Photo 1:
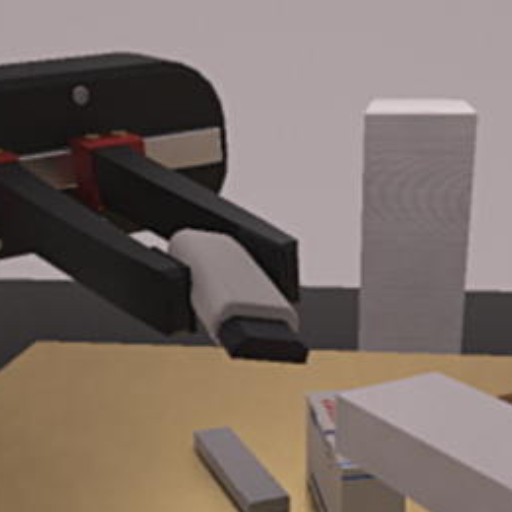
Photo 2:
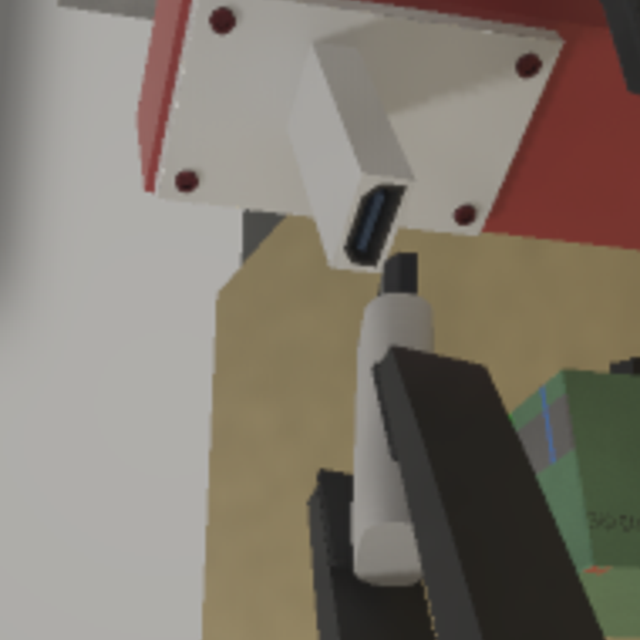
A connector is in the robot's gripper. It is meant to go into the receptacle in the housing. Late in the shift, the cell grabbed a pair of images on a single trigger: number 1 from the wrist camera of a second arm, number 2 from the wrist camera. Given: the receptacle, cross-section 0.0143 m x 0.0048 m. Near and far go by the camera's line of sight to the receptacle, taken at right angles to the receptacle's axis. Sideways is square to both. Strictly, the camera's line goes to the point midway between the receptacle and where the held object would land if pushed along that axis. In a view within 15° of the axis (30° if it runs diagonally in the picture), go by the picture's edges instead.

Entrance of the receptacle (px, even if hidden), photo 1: [386, 411]
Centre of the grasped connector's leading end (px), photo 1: [272, 350]
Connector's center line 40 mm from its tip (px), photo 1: [210, 263]
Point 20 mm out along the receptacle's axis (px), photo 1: [316, 374]
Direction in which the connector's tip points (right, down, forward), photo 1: [0.34, 0.54, -0.77]
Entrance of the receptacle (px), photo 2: [371, 225]
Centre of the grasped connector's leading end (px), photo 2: [394, 284]
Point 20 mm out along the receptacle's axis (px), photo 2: [398, 297]
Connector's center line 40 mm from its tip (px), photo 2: [393, 512]
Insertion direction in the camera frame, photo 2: [-0.08, -0.68, 0.73]
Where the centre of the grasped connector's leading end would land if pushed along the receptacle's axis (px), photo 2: [360, 193]
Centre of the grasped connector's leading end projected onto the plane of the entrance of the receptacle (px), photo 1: [356, 394]

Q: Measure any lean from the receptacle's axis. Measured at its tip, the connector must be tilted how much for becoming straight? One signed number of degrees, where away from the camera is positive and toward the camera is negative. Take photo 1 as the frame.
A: +4.1°

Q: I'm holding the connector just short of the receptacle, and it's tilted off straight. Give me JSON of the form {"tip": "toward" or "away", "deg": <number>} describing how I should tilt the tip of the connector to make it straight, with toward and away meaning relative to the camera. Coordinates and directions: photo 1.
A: {"tip": "away", "deg": 4.1}

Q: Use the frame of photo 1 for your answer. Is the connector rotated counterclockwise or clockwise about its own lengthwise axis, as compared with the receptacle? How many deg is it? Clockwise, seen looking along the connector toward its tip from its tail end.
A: Counterclockwise, 10.9°

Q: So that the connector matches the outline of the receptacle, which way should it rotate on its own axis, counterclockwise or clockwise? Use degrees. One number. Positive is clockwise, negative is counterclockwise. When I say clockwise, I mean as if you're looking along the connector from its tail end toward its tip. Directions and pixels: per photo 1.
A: 10.9

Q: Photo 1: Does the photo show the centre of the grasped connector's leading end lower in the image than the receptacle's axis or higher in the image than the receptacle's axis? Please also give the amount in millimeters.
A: 0.0 mm

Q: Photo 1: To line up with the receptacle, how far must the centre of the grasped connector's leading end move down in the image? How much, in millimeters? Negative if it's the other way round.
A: 0.0

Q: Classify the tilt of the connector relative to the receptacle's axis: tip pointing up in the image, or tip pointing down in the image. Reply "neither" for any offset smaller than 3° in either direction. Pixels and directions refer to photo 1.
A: Down

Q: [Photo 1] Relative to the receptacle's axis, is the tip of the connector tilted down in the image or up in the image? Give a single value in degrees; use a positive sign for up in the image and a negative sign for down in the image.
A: -14.2

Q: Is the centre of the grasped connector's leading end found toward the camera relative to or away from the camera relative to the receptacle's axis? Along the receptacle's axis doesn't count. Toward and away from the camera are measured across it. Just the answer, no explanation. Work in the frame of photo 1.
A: Toward

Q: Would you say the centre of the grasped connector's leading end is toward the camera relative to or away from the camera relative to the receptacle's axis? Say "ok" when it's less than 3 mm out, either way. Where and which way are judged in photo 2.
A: Toward

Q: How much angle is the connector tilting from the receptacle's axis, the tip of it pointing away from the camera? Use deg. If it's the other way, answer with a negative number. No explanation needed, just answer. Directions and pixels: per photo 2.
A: -3.9

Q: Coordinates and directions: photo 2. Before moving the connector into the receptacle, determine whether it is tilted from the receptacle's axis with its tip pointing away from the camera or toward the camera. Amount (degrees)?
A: Toward, 3.9°
